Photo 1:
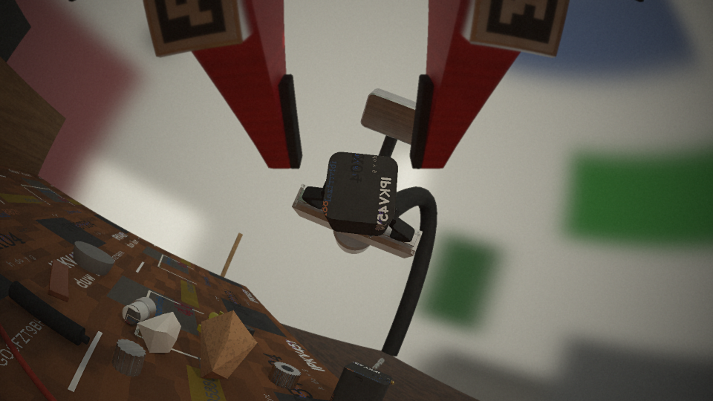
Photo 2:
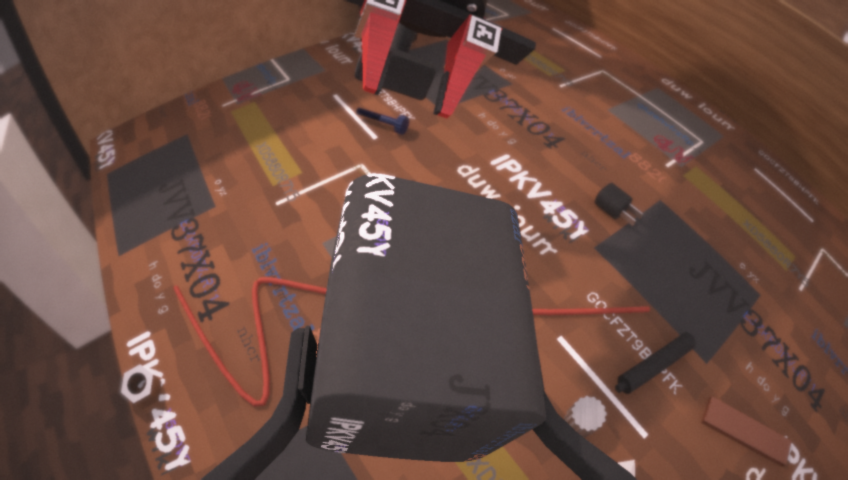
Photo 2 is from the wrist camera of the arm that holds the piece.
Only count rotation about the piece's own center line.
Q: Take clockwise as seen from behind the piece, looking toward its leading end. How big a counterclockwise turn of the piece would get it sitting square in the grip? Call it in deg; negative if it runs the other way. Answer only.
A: 16
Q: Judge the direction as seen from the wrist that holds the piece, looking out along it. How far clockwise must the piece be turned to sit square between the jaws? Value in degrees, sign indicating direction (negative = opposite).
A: -16
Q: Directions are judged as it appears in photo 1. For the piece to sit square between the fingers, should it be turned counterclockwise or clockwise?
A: clockwise
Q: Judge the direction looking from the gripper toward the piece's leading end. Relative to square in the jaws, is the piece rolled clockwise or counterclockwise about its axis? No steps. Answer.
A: clockwise
